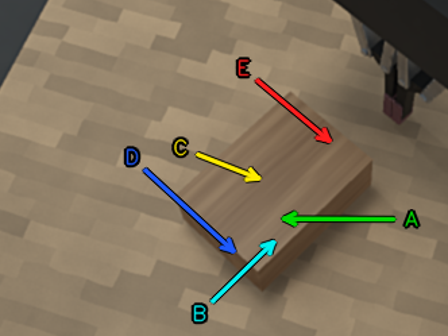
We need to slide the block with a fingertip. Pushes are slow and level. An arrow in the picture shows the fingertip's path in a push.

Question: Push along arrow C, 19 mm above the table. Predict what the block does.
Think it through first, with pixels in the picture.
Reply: The push goes from [197, 154] to [258, 178].
In the picture, it goes mostly right.
The center of mass is at [276, 189].
The push's line passes through the center of mass.
Pushing right, through the center of mass, slides it with almost no turn.
Answer: It slides along with almost no turn.
